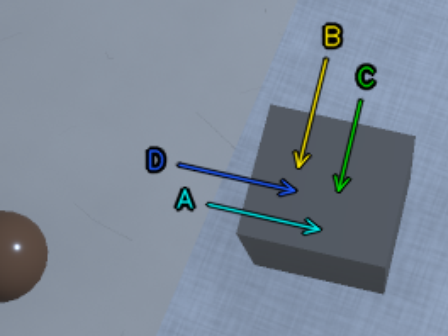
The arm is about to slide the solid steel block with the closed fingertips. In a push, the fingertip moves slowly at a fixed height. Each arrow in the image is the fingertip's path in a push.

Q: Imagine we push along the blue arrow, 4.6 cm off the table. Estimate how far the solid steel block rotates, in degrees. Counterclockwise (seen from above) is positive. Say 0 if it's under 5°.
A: 0
